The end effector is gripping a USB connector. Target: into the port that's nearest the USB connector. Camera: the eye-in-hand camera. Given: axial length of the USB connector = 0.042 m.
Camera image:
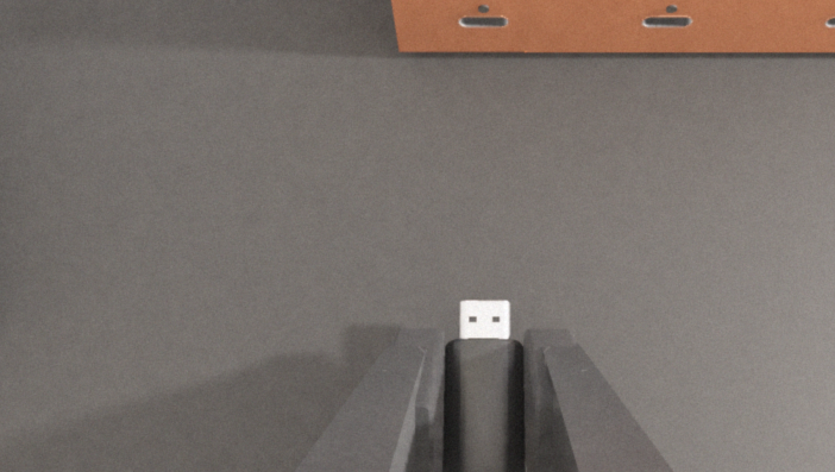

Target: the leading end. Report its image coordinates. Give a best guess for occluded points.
[484, 301]
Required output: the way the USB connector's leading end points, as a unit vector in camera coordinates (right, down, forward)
[0.00, -0.92, 0.38]
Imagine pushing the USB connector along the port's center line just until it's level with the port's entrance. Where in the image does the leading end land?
[484, 22]
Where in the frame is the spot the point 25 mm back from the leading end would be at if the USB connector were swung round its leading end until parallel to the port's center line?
[484, 460]
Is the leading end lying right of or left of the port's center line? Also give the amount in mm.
right, 0.2 mm
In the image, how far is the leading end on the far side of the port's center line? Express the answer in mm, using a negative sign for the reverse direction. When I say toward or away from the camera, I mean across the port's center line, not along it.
0.2
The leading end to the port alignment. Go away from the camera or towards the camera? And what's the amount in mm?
towards, 0.2 mm
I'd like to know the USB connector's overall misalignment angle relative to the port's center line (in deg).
0°
